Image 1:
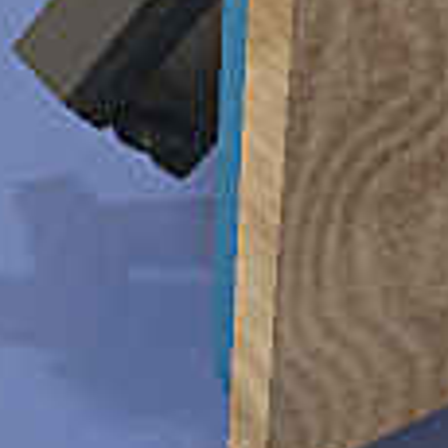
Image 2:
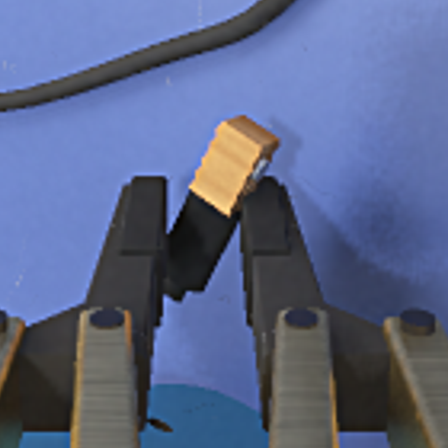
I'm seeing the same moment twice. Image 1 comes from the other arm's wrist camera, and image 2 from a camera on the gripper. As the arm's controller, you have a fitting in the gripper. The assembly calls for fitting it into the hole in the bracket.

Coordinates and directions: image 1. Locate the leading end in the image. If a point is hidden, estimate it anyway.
(166, 150)
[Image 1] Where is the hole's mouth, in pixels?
(307, 249)
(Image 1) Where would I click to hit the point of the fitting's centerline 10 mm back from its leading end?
(144, 107)
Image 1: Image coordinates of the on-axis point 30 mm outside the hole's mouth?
(152, 131)
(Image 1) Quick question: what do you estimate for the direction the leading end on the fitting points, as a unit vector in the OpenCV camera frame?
[0.31, 0.71, -0.64]
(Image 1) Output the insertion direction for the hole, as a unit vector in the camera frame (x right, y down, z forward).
[0.63, 0.60, -0.50]
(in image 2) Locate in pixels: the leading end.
(170, 295)
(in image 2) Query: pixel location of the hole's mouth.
(159, 424)
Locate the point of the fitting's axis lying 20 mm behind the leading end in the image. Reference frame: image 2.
(213, 208)
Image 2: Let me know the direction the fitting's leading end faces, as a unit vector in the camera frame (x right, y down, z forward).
[-0.40, 0.85, 0.35]
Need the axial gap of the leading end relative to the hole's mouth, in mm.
25.1
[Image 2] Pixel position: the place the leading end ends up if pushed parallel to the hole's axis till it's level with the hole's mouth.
(152, 421)
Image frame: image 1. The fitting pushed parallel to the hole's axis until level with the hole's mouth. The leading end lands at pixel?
(296, 250)
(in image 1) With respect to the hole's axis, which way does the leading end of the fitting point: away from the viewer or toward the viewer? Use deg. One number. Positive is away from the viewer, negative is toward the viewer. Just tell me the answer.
-15
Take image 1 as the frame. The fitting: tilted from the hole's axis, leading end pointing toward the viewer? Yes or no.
yes
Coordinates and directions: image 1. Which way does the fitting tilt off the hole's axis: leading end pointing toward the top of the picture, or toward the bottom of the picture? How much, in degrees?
15 deg down
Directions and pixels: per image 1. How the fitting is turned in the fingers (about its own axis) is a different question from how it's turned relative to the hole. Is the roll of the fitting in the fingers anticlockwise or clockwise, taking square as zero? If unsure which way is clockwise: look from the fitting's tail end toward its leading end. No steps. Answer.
clockwise
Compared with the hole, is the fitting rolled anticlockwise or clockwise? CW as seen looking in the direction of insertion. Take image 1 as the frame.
anticlockwise
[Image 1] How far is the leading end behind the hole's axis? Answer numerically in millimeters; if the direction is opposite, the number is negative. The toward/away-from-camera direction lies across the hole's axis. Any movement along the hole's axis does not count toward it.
-1.4
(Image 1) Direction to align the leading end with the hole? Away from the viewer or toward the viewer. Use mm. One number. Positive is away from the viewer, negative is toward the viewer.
+1.4
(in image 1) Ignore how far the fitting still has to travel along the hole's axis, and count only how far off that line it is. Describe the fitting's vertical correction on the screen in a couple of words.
Move it up
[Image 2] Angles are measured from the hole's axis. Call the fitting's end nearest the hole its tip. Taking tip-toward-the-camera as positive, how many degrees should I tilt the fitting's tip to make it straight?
14 degrees
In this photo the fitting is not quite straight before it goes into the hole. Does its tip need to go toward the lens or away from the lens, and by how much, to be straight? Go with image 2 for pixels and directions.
Toward the lens, 14°
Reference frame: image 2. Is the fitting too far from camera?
Yes
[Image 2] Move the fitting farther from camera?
No
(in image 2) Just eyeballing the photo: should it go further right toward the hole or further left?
It should go further right.
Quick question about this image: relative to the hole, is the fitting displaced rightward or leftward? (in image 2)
It's displaced leftward.
